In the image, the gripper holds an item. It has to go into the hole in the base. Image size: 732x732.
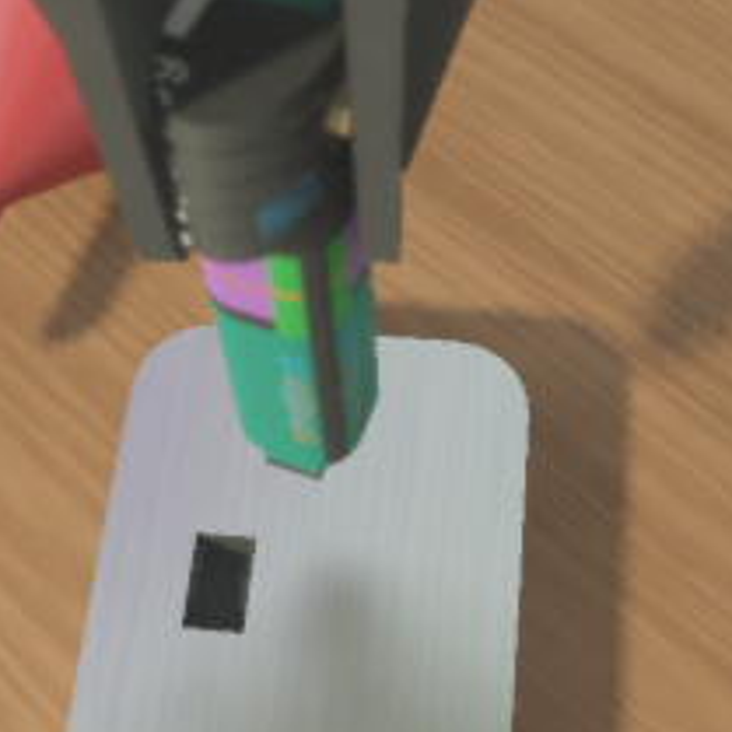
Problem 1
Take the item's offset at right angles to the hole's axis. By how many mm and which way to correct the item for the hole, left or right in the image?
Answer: 14.7 mm left
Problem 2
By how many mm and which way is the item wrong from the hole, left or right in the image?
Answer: 14.7 mm right
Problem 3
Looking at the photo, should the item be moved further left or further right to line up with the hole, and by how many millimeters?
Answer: Further left, 14.7 mm
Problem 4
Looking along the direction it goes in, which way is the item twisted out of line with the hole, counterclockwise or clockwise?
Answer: It's twisted 15° clockwise out of line.
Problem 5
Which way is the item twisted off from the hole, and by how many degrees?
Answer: Clockwise, 15°
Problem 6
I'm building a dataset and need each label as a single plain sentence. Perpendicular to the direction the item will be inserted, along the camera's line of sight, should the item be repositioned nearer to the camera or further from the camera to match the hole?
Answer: It should be repositioned nearer to the camera.
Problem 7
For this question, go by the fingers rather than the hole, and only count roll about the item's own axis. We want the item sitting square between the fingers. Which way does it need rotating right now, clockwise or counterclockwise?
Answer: It needs rotating counterclockwise, by 19°.
